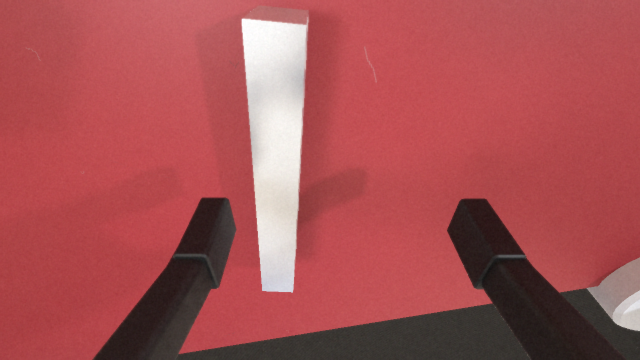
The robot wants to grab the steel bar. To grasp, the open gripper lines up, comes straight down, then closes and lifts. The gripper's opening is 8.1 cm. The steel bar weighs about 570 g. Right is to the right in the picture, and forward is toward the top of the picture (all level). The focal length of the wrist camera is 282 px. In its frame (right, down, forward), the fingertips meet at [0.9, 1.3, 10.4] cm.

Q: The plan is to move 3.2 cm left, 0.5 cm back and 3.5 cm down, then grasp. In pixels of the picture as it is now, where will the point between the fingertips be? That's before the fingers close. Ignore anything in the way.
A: [269, 170]

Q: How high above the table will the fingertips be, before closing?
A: 1.0 cm

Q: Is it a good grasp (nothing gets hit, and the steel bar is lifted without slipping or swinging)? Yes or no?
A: Yes

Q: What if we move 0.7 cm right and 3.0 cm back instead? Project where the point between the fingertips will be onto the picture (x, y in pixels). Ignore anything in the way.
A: [354, 263]

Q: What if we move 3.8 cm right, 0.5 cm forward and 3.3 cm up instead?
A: [495, 291]

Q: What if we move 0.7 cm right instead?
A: [362, 214]

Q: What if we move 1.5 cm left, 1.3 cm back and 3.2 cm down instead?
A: [306, 185]

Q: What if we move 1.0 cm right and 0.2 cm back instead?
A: [370, 219]

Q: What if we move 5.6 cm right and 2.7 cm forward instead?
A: [528, 151]

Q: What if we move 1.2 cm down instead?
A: [341, 193]
